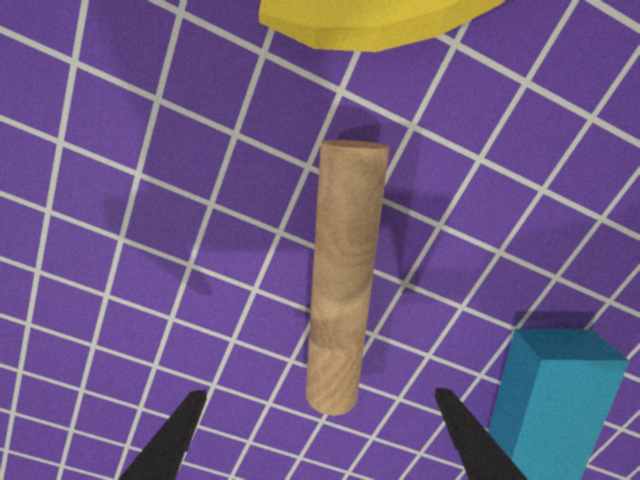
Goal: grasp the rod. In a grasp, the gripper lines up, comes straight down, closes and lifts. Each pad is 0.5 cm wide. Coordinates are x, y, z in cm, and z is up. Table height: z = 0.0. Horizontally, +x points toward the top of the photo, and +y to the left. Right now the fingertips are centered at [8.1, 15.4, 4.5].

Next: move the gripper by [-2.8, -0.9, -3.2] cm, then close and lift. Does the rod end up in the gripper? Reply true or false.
true

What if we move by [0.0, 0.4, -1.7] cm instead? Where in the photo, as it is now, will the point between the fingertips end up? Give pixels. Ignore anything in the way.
[312, 364]

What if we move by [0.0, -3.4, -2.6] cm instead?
[393, 350]

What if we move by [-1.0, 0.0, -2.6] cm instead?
[320, 367]

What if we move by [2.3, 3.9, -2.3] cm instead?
[233, 311]
